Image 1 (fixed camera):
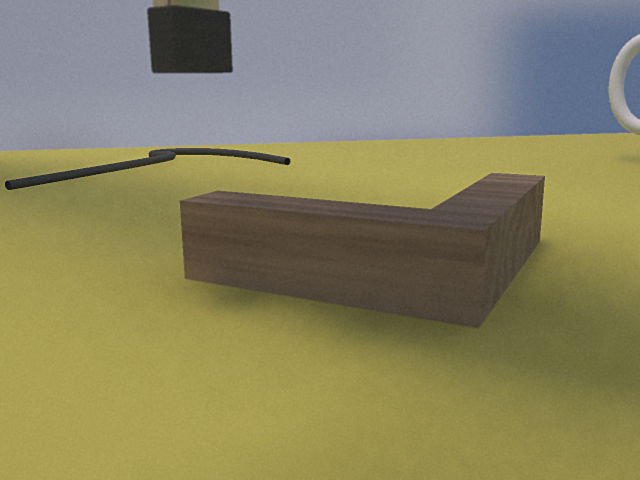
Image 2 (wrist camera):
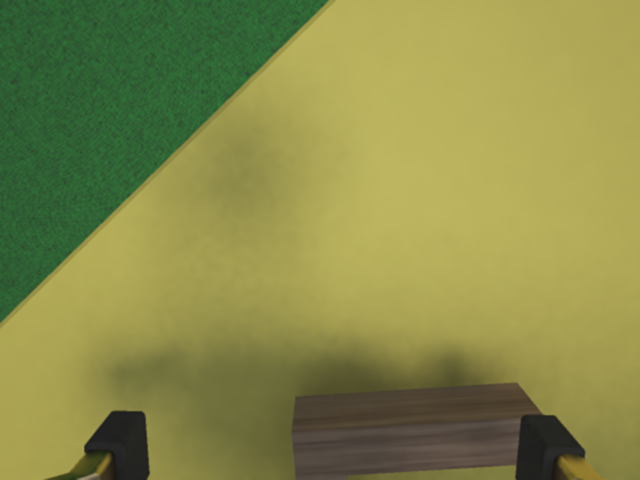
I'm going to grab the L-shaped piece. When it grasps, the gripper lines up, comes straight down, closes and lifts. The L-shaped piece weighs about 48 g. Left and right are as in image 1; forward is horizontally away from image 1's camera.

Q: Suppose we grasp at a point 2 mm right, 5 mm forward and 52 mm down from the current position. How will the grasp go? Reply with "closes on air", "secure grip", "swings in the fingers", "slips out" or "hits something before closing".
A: hits something before closing
